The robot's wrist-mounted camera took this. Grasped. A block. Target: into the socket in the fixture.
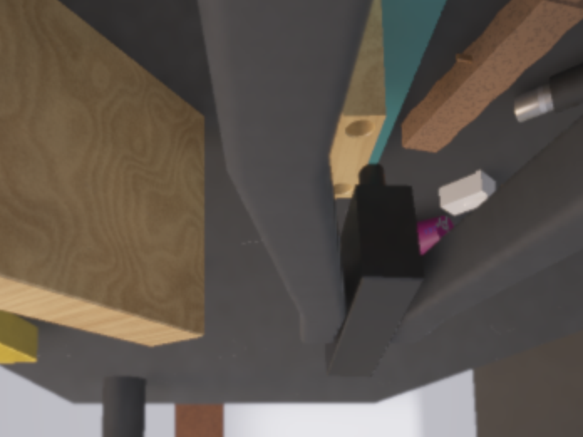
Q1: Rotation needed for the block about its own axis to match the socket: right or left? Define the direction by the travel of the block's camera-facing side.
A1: Left
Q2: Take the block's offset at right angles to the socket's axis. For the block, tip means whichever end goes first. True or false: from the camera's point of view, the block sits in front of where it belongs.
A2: False
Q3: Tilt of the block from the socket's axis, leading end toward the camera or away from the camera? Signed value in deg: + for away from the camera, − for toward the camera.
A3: 16.9
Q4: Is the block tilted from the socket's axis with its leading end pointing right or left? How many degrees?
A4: 1.9° left
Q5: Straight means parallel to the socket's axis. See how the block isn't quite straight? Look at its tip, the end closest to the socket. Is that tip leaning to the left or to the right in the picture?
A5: Left
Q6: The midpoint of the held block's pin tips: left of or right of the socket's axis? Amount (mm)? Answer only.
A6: 2 mm right
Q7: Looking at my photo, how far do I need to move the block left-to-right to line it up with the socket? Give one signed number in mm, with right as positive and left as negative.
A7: -2 mm
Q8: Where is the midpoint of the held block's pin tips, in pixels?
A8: (357, 213)
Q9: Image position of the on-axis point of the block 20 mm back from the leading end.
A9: (362, 275)
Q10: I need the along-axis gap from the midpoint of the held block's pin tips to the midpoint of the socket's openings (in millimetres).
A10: 14
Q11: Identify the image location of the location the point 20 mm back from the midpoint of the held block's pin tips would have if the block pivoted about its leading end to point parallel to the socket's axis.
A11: (360, 286)
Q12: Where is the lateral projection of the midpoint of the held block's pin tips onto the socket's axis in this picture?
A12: (350, 211)
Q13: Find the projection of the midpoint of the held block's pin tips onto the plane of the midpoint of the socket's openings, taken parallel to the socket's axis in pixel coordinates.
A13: (356, 165)
